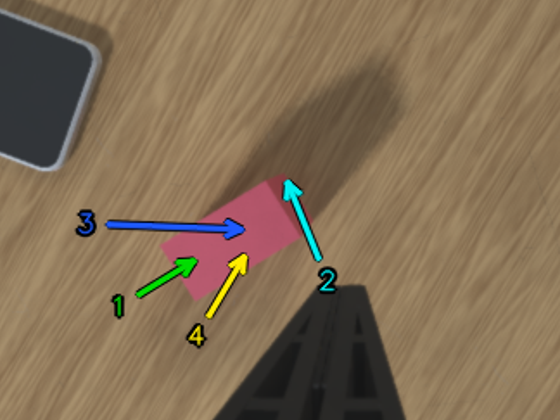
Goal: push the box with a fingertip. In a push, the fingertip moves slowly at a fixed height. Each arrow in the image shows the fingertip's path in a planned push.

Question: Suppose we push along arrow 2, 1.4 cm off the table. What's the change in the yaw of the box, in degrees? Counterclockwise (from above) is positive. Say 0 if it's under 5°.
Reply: 46
